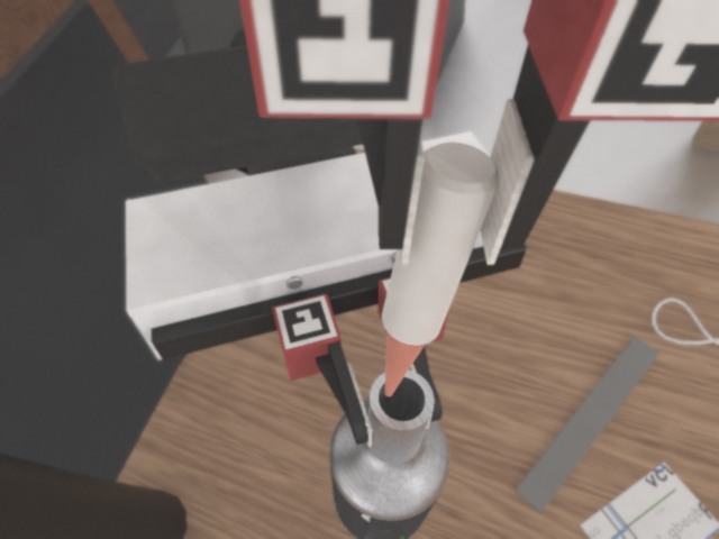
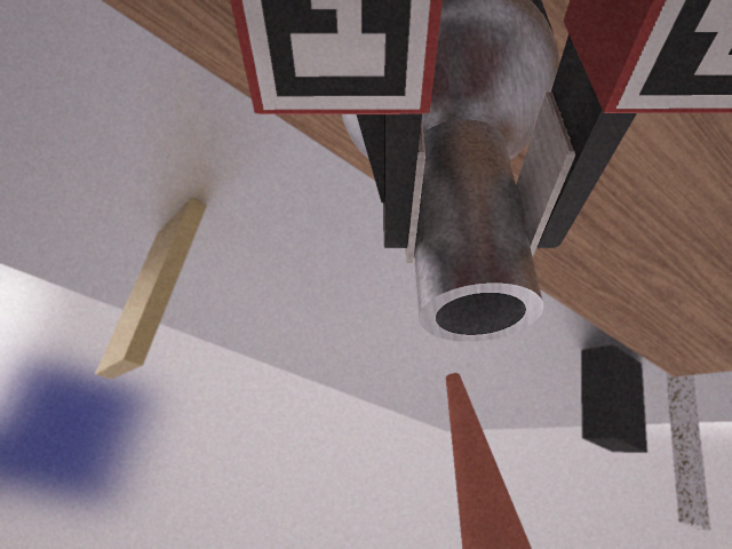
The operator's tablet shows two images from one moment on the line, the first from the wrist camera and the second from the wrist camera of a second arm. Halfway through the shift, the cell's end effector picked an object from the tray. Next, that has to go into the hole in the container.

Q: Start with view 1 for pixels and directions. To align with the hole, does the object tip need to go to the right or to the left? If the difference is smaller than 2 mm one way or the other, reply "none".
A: Right

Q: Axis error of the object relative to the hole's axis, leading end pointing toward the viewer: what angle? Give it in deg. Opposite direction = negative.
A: +6

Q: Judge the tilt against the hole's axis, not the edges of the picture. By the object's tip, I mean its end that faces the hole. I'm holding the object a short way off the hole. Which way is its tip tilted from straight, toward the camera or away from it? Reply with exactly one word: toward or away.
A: toward

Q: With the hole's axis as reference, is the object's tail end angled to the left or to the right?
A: Right

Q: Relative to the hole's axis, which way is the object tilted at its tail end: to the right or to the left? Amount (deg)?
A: 4° right

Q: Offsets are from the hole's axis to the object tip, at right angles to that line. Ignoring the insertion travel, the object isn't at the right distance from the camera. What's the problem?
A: It's too close to the camera.

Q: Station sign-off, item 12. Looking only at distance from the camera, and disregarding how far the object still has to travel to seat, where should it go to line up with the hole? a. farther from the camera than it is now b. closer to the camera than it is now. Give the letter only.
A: a
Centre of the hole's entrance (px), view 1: [401, 398]
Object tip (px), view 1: [388, 393]
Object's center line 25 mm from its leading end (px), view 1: [408, 330]
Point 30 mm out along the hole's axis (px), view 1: [414, 339]
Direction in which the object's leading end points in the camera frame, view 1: [-0.11, 0.67, 0.74]
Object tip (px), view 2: [452, 376]
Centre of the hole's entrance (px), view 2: [480, 315]
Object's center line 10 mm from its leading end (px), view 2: [473, 458]
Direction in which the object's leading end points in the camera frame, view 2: [-0.13, -0.80, 0.59]
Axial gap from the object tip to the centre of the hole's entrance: 8.0 mm
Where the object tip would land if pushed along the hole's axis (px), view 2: [446, 318]
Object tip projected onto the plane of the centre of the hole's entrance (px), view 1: [386, 406]

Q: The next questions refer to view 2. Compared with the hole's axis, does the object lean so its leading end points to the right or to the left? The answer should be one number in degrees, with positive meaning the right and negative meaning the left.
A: -7

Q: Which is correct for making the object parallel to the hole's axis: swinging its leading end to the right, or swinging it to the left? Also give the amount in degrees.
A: 7° right
